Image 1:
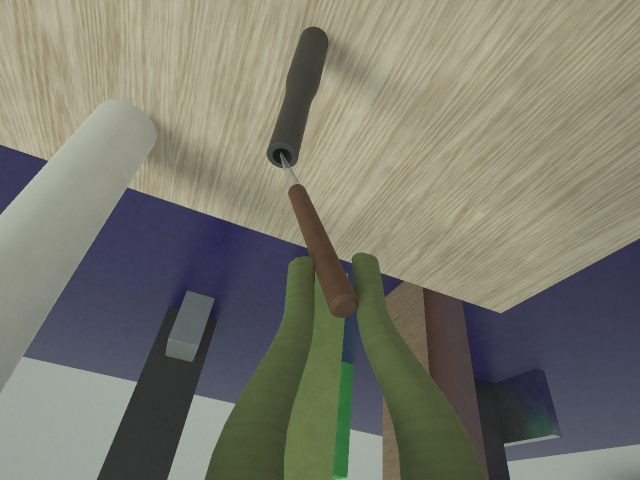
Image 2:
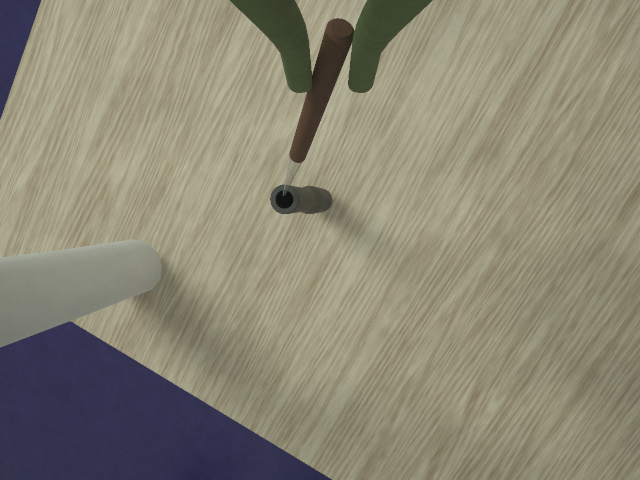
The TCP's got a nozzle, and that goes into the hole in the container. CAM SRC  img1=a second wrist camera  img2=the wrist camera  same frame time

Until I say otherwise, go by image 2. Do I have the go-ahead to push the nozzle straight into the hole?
No. Swing the nozzle's tail end 20° left and 18° down in the image, pivoting on its tip. Move the nozzle 2.2 mm down in the image. Then push it straight in.
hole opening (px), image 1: (282, 156)
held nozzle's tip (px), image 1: (280, 153)
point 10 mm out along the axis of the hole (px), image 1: (278, 169)
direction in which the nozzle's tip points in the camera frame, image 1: [-0.21, -0.50, 0.84]
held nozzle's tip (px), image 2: (283, 195)
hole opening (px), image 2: (284, 199)
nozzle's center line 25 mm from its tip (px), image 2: (289, 177)
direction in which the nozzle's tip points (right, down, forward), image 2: [-0.21, 0.21, 0.95]
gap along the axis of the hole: 0.6 mm
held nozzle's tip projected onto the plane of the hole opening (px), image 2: (284, 195)
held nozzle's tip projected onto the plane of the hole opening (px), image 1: (281, 152)
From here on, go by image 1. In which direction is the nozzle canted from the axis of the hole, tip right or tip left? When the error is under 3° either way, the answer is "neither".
left
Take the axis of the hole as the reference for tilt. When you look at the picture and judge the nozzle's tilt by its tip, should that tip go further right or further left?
The tip should go further right.
